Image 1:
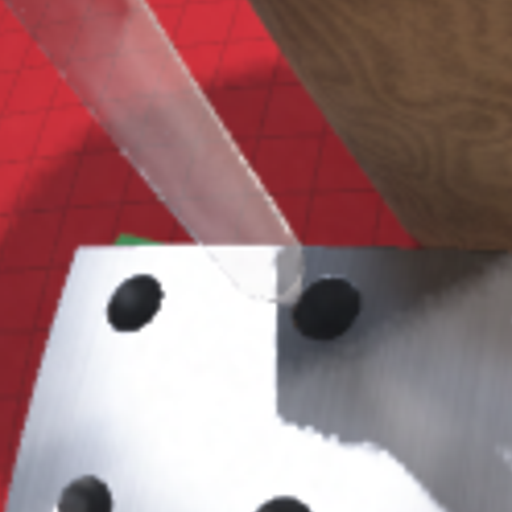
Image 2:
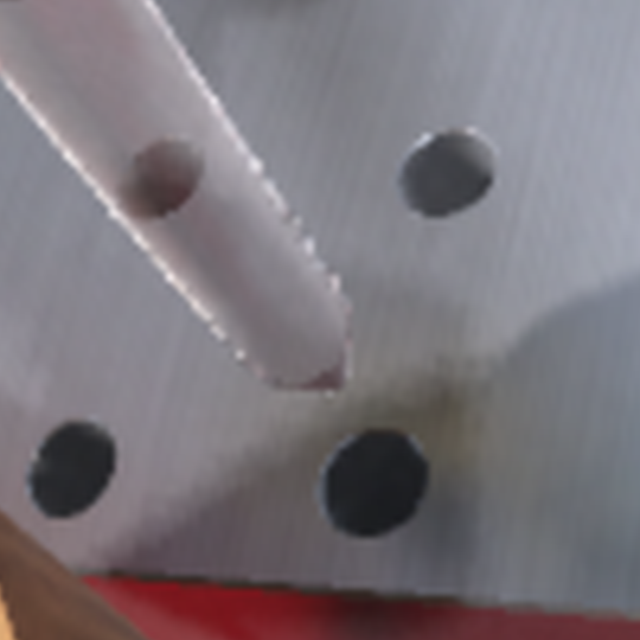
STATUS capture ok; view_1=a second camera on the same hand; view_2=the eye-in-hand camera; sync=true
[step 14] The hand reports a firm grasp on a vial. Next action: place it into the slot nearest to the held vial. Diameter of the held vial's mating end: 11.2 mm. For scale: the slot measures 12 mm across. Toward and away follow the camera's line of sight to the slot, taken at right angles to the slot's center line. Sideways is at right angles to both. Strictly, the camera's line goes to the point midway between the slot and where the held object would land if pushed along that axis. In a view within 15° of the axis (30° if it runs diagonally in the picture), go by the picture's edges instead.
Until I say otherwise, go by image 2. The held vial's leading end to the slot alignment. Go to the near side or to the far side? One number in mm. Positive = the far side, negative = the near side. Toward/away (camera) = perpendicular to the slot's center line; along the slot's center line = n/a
-3.6
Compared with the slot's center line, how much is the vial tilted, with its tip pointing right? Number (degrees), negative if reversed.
0
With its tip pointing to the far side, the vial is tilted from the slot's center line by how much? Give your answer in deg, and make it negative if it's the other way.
0
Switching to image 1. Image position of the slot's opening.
[326, 307]
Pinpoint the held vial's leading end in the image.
[291, 297]
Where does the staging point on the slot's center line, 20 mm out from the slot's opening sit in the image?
[285, 249]
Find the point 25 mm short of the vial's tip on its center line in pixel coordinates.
[228, 212]
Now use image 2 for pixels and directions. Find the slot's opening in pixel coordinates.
[372, 482]
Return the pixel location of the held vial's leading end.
[334, 379]
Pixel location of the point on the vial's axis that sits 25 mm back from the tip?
[233, 249]
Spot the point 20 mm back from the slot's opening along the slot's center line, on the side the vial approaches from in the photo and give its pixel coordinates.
[303, 402]
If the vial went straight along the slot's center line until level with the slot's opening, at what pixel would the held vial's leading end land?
[380, 437]
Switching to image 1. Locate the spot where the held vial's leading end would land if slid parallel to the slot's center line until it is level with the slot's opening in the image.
[321, 335]
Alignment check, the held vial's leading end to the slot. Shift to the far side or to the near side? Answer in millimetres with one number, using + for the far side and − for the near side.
3.8
